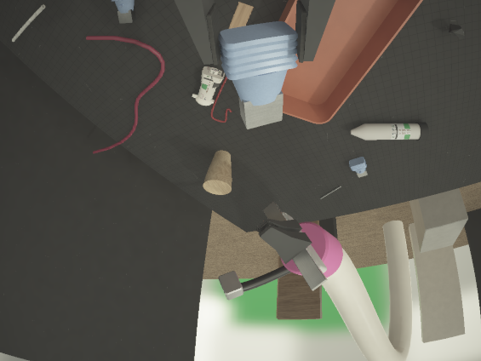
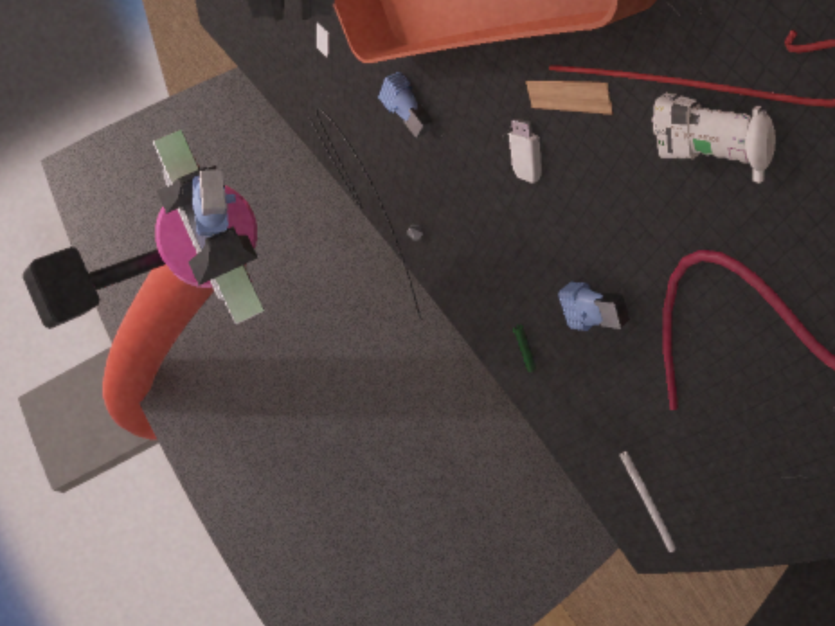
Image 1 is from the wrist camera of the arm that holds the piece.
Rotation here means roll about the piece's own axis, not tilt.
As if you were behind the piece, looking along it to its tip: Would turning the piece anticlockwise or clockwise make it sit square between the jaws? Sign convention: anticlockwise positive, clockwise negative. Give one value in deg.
-19

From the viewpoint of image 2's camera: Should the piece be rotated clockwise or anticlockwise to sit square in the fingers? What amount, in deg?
Anticlockwise, 19°

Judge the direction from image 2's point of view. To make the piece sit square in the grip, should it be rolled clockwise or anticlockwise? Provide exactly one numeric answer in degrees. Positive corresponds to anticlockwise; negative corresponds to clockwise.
19
